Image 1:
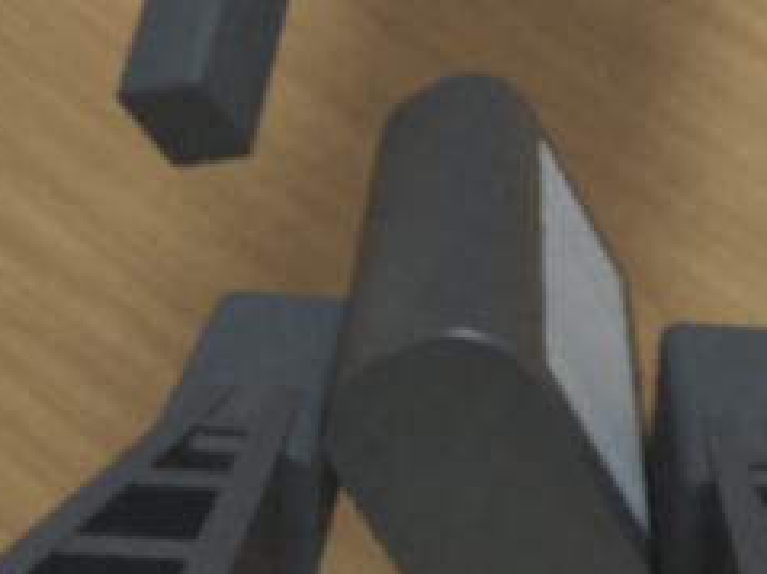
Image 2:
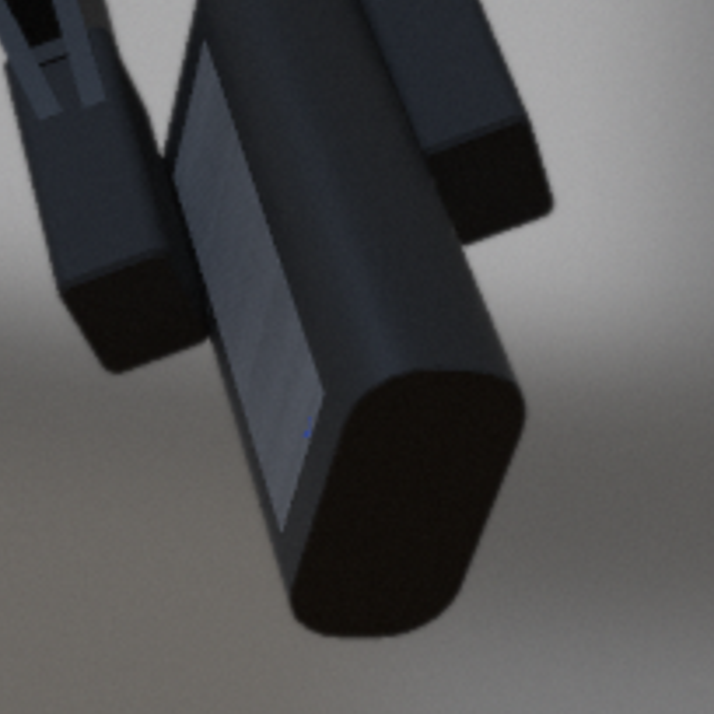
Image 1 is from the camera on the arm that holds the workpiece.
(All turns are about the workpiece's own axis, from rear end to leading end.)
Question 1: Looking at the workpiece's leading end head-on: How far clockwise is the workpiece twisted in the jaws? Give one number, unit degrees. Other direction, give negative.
32
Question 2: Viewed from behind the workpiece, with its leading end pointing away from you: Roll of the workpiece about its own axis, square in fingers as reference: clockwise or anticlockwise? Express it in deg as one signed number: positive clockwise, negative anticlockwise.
-32
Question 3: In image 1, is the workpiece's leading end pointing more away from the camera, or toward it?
away
